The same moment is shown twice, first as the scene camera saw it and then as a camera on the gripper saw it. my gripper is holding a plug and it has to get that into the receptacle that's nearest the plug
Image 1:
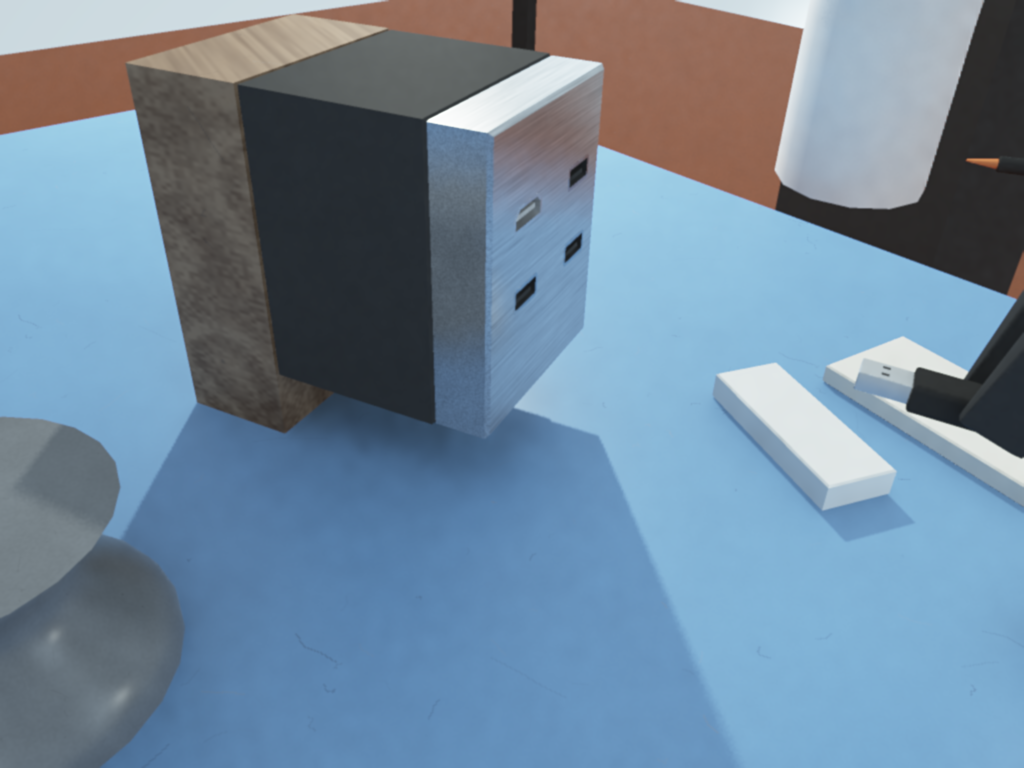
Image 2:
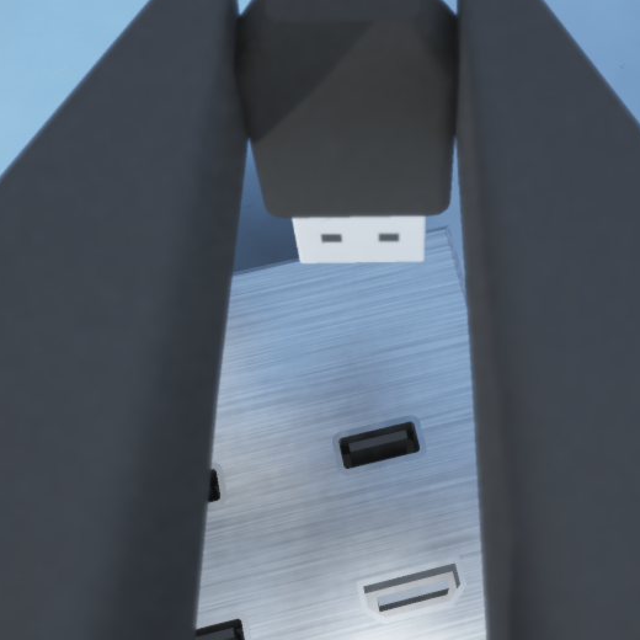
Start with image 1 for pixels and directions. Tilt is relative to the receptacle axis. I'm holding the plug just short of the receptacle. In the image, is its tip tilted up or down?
Up

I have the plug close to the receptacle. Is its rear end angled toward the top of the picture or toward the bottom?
Bottom

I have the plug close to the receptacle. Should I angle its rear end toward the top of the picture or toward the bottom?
Top

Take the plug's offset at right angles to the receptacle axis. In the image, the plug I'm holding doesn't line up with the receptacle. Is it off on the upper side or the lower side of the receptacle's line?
upper
